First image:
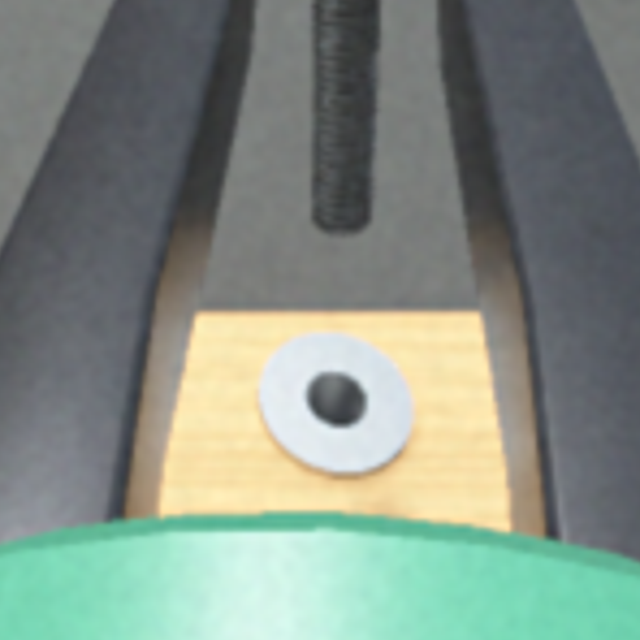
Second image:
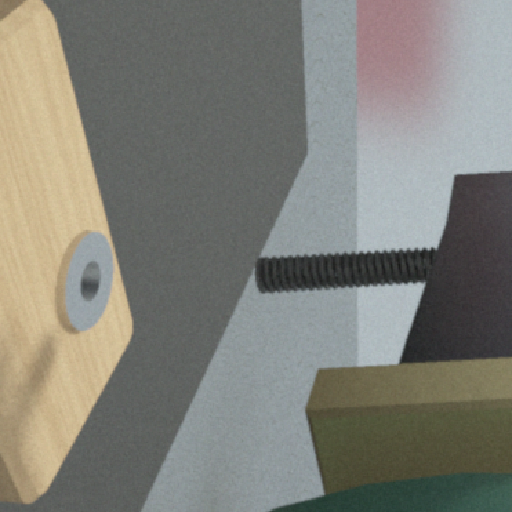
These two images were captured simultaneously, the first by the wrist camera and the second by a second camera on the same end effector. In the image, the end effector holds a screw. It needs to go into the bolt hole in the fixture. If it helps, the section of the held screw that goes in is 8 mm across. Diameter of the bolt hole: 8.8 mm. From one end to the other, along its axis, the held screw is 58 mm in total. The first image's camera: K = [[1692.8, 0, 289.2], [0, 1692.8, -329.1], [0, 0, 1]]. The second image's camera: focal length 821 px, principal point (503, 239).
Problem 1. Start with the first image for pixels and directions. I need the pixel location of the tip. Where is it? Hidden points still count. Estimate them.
(341, 214)

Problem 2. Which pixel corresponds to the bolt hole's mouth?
(336, 399)

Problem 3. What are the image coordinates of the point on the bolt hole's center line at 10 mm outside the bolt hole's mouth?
(350, 351)

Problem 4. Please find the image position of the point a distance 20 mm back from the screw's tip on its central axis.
(344, 93)

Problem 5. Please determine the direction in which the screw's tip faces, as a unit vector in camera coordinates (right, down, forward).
[0.00, 0.87, 0.49]

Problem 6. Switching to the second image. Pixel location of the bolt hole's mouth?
(90, 281)

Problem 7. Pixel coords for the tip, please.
(260, 275)

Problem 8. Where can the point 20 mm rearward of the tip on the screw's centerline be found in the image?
(355, 269)

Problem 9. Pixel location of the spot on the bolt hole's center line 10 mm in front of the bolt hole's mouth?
(138, 285)

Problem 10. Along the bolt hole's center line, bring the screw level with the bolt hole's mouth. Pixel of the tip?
(84, 257)

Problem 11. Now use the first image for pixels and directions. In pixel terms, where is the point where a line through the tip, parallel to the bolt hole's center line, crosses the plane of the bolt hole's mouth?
(290, 398)

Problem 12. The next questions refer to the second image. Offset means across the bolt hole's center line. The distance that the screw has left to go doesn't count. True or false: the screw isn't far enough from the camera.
True

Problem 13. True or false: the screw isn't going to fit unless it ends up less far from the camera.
False

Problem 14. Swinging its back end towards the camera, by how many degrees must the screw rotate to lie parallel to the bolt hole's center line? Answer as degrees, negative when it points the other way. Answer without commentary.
-4

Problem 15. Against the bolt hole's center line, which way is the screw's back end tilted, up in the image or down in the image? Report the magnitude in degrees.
9° up

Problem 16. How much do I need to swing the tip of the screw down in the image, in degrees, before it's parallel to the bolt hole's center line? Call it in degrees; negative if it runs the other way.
-9

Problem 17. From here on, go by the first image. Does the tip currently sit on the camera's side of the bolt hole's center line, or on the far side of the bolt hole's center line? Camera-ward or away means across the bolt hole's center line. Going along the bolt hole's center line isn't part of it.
Camera's side

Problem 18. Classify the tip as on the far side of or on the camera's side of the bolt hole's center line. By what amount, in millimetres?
2.3 mm to the camera's side
